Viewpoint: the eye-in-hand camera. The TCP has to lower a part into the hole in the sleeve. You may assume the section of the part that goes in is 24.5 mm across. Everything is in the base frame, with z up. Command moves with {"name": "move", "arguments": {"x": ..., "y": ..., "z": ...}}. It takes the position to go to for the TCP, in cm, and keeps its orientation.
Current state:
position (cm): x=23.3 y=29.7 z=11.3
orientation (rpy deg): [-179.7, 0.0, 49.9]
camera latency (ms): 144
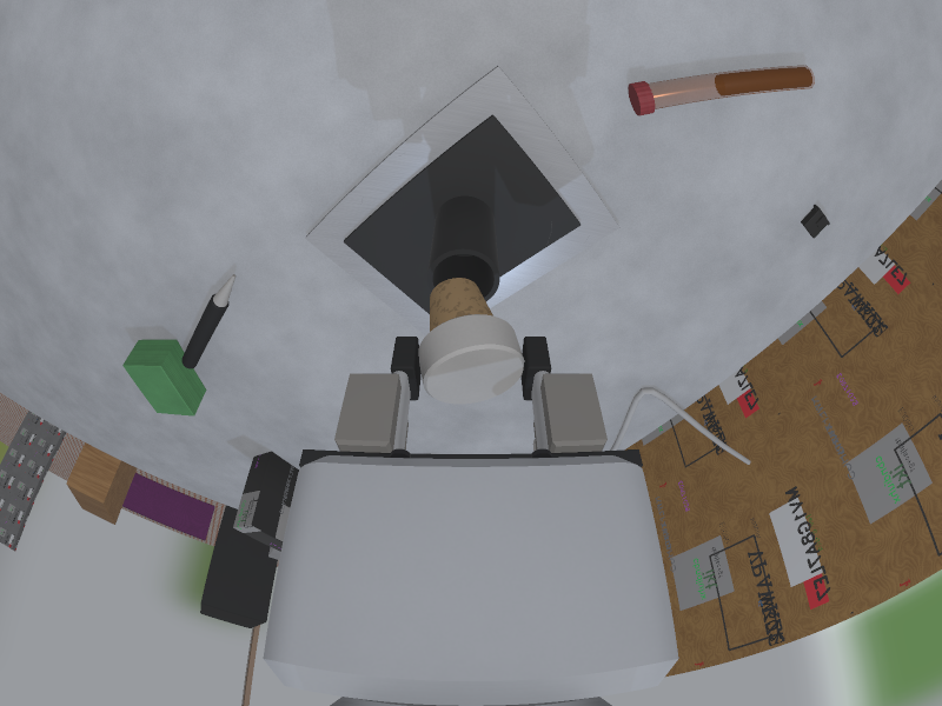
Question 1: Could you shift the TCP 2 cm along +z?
{"name": "move", "arguments": {"x": 23.3, "y": 29.7, "z": 13.3}}
